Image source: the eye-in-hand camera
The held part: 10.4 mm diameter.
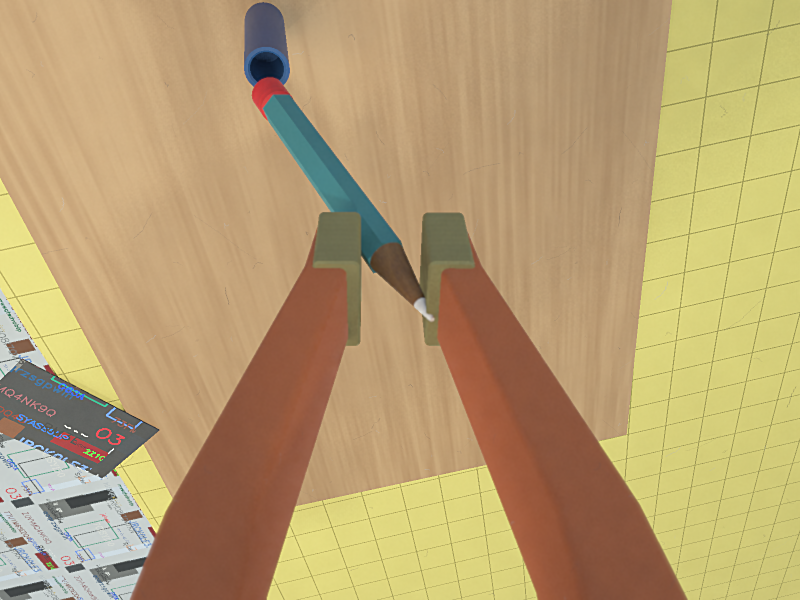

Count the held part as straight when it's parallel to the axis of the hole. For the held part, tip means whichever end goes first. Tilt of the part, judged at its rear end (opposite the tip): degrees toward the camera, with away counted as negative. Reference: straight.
-7°
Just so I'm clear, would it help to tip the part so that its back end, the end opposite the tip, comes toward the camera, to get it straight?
Yes
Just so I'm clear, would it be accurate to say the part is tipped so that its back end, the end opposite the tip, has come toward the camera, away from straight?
No
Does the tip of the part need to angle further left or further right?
Further right
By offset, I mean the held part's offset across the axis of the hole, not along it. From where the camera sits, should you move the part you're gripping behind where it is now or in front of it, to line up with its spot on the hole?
Behind
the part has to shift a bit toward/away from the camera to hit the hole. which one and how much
away, 6 mm
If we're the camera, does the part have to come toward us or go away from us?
away from us
